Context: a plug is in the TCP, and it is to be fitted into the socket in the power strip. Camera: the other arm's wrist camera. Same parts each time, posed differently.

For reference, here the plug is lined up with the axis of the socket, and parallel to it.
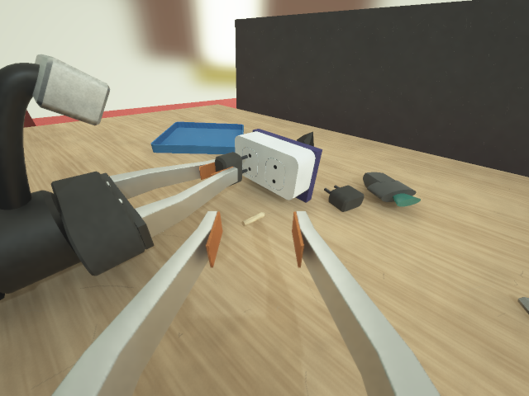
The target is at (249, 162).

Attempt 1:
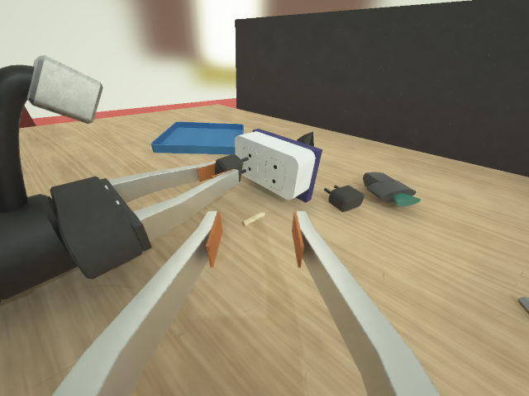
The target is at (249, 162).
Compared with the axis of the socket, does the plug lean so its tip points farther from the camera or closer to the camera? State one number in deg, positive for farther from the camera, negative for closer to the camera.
-1

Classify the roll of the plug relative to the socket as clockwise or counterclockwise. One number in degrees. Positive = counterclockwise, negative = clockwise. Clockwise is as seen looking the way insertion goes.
-14

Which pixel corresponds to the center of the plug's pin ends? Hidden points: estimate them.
(246, 164)

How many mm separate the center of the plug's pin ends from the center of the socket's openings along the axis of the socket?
7 mm

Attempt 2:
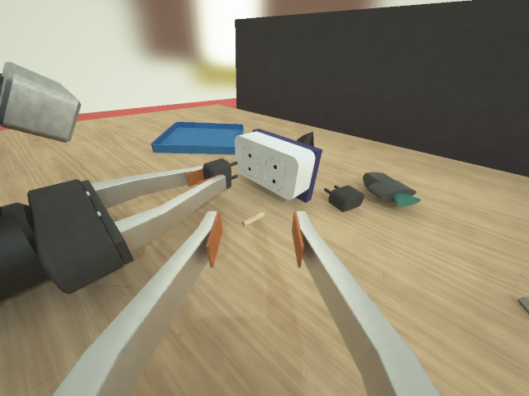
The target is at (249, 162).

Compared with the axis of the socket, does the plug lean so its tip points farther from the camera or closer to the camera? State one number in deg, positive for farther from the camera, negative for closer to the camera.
-1

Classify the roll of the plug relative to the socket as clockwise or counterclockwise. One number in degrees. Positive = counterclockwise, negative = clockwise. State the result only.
-2

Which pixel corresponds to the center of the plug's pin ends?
(236, 169)

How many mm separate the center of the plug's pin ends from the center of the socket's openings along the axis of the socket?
20 mm

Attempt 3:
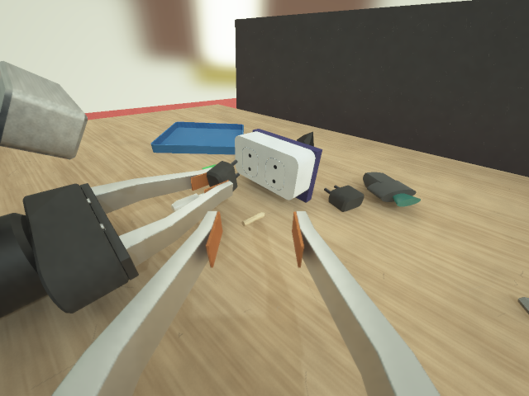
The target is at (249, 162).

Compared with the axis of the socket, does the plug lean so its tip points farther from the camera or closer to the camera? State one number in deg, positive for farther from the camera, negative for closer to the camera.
+6

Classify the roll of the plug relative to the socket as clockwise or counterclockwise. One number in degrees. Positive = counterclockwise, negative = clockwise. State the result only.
-1

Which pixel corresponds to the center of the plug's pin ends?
(237, 167)

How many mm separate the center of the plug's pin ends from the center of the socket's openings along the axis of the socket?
23 mm

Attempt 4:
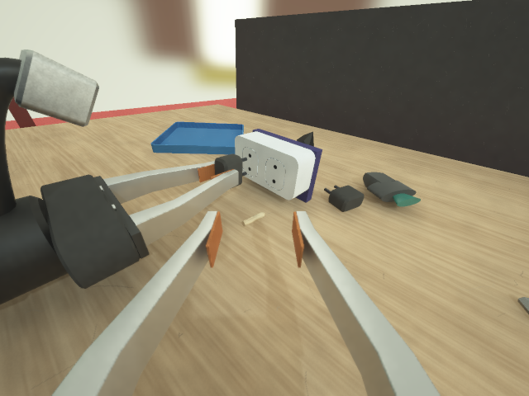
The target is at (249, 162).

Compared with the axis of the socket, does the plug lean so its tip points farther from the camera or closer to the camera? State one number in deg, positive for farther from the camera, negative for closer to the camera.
+6

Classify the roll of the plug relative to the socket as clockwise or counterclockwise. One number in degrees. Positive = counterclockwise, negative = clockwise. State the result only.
+2

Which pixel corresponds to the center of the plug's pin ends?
(246, 166)

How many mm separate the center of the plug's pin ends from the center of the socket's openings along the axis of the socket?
11 mm

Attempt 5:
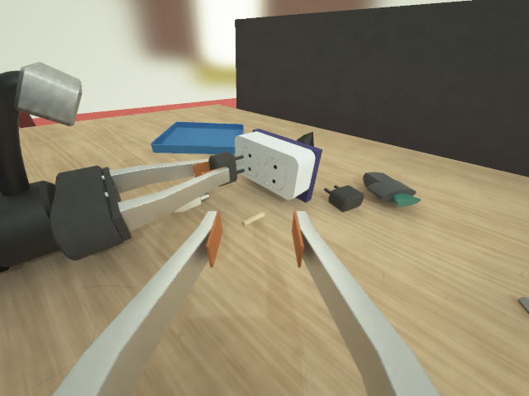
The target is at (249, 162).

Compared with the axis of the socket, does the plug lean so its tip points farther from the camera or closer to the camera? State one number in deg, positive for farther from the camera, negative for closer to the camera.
-8

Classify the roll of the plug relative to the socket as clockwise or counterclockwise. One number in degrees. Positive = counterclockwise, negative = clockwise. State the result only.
+3

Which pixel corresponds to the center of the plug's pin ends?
(243, 163)

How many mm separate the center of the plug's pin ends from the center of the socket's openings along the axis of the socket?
8 mm

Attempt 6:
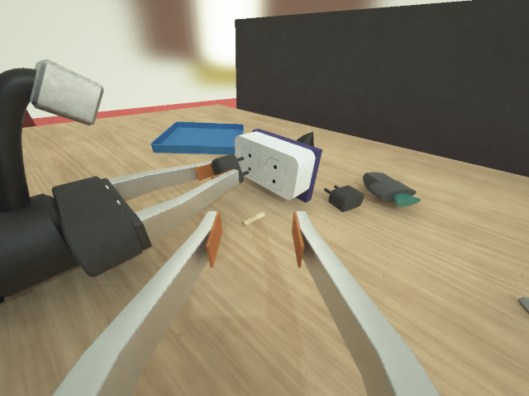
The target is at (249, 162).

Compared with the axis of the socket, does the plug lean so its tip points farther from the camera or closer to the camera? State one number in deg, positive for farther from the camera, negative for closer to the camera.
0

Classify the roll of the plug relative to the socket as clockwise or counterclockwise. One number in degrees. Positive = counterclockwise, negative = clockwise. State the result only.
+32

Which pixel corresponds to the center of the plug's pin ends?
(245, 165)

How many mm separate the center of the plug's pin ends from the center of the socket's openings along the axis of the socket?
6 mm

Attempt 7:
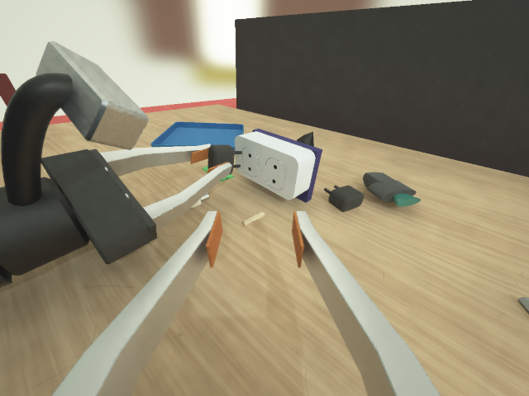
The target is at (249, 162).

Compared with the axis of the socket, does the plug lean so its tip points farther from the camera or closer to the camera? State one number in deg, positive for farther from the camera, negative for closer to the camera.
-5

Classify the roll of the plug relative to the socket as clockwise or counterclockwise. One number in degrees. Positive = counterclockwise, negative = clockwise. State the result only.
0

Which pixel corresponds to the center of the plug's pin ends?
(240, 159)

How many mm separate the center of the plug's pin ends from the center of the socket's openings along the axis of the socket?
2 mm
